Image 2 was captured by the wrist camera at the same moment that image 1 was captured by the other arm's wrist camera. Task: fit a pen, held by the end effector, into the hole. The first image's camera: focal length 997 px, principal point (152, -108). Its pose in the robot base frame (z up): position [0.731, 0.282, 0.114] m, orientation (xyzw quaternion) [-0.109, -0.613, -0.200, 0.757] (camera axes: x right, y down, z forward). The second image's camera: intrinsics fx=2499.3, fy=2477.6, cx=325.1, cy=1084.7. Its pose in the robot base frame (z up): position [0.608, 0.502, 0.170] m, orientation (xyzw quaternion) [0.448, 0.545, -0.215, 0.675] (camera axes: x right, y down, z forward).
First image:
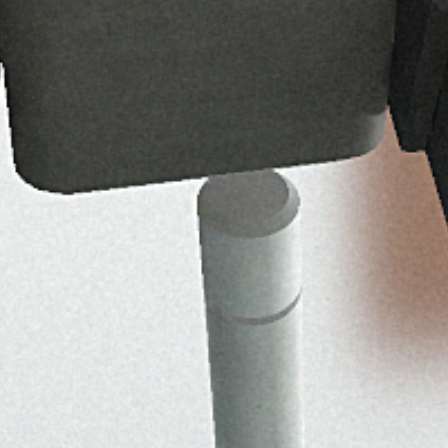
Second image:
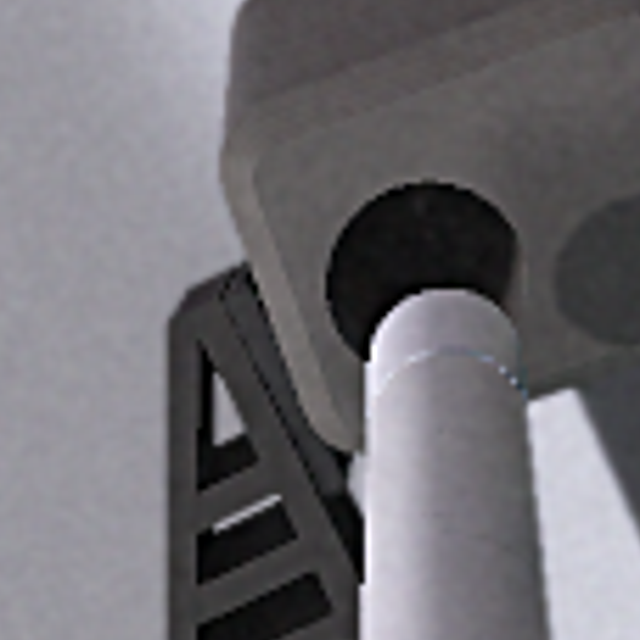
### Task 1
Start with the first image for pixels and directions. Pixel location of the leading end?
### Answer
(247, 192)
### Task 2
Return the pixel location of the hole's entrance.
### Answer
(244, 106)
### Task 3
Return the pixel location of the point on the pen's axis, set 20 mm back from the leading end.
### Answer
(254, 342)
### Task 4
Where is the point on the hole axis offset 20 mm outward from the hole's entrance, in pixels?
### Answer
(241, 262)
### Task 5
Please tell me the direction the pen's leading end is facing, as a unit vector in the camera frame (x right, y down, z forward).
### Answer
[-0.08, -0.90, -0.42]
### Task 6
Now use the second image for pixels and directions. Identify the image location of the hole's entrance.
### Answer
(426, 284)
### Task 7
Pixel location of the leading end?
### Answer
(445, 358)
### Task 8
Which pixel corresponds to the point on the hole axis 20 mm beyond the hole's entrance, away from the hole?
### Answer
(441, 385)
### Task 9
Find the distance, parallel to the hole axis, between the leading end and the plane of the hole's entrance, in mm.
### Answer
8.2 mm
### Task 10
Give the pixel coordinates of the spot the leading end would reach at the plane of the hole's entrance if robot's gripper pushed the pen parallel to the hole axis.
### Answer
(439, 318)
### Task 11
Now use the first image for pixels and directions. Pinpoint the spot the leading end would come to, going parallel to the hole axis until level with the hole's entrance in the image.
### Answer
(249, 123)
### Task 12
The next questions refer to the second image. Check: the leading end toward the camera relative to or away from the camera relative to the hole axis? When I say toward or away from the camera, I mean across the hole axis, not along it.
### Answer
Away
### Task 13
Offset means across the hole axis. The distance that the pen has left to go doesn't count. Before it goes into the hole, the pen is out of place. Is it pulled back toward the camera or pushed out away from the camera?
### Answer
Pushed out
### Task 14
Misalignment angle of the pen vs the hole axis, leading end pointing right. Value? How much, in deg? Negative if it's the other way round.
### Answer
2.4
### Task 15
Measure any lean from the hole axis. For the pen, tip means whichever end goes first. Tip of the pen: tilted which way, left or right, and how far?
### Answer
2.4° to the right
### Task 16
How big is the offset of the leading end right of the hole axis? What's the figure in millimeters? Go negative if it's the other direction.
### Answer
0.5
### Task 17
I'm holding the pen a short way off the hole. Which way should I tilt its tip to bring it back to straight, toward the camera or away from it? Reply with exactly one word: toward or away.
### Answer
away
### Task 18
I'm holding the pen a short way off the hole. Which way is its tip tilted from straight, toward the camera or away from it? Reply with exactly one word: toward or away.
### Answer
toward
